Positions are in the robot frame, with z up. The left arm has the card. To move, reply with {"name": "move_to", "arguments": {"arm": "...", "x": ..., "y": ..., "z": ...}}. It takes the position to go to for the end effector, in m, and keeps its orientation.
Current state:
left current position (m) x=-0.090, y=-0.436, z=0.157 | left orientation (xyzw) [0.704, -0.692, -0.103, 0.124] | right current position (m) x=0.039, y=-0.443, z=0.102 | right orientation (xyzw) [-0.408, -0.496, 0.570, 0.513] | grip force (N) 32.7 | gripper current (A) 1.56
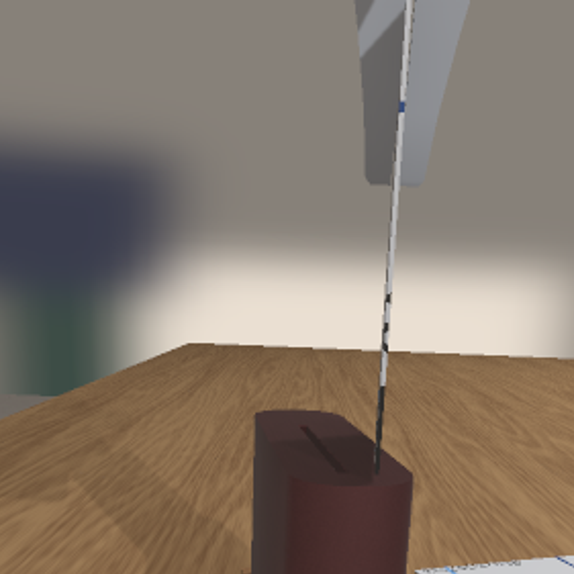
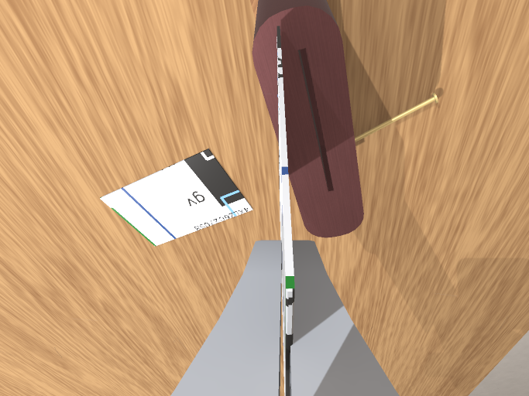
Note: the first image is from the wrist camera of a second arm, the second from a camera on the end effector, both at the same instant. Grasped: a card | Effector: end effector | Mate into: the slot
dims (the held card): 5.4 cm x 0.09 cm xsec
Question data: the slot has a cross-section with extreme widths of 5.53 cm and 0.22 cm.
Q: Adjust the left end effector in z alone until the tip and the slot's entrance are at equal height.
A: {"name": "move_to", "arguments": {"arm": "left", "x": -0.090, "y": -0.436, "z": 0.156}}
